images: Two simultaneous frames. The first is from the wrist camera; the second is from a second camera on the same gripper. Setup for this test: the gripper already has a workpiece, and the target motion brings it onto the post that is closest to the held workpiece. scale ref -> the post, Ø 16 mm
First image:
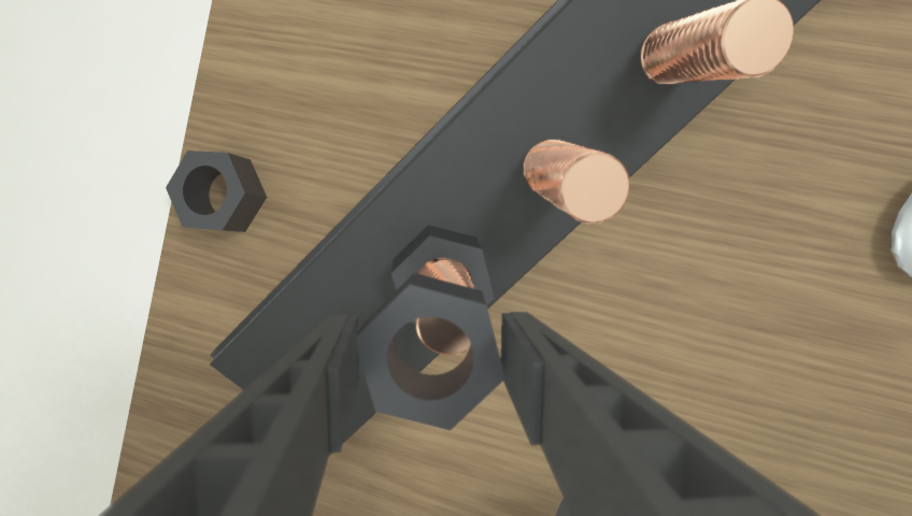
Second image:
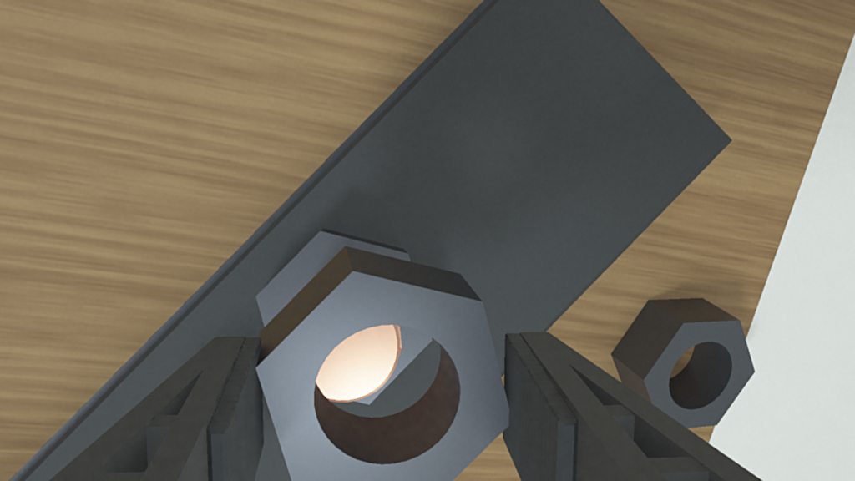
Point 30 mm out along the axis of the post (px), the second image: (339, 396)
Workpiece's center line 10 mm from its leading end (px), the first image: (431, 353)

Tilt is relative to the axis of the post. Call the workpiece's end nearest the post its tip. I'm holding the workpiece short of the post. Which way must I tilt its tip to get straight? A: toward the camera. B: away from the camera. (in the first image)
A

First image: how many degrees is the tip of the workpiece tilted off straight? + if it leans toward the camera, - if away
-9.0°
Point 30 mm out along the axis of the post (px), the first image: (462, 395)
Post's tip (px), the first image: (450, 325)
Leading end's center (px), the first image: (432, 338)

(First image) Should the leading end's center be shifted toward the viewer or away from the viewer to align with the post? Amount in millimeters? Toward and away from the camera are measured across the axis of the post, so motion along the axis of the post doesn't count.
1 mm away

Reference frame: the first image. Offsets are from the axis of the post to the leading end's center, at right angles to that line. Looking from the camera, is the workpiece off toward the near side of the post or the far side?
Near side
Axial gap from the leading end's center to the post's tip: 7 mm
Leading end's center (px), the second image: (376, 356)
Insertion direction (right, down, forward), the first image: [-0.08, -0.28, 0.96]

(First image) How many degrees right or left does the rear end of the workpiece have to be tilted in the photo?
2.8° right.
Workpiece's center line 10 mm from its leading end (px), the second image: (384, 384)
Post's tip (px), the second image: (342, 346)
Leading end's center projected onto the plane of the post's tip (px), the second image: (375, 346)
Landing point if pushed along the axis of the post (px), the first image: (431, 324)

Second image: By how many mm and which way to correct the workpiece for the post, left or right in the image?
4 mm left
